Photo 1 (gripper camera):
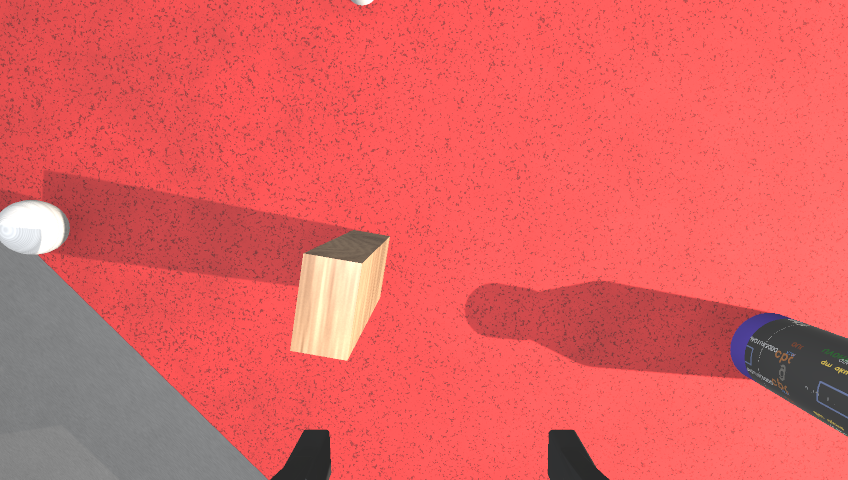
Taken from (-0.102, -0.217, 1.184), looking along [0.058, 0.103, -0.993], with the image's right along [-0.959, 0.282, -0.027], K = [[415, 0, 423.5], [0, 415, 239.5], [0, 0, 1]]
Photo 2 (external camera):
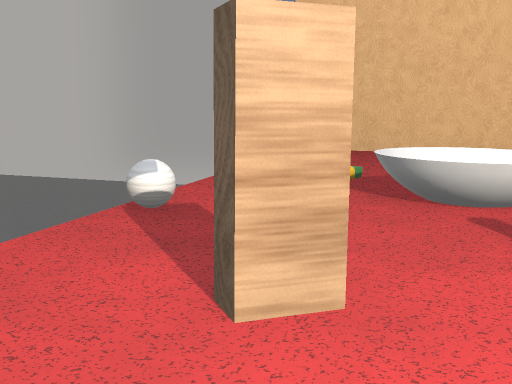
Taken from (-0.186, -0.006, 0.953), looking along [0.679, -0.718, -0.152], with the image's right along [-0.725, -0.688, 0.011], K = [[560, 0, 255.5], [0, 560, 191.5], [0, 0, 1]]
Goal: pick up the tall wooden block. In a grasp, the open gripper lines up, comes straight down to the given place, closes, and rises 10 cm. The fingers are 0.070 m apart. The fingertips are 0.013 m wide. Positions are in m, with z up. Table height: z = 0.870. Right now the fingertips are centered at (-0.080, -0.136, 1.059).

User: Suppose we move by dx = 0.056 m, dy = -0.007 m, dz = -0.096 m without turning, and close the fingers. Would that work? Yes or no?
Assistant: No
